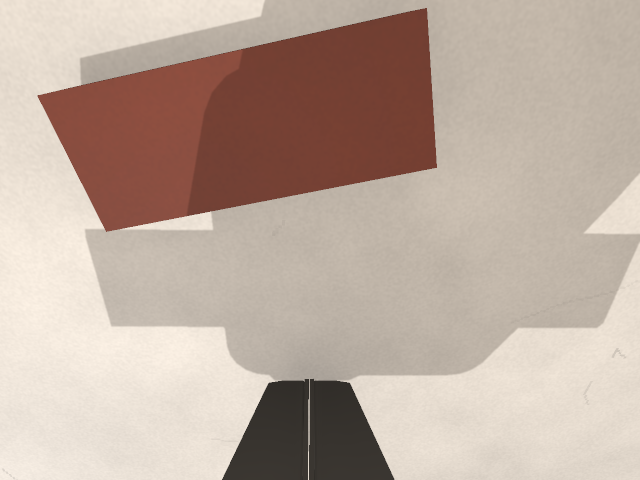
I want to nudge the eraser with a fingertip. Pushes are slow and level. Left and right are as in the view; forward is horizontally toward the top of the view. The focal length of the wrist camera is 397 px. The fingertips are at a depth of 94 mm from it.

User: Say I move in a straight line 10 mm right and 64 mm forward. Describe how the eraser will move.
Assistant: It slides, and turns counterclockwise by about 30° (seen from above).

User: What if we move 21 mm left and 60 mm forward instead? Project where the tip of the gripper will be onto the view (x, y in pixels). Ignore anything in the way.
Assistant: [179, 129]
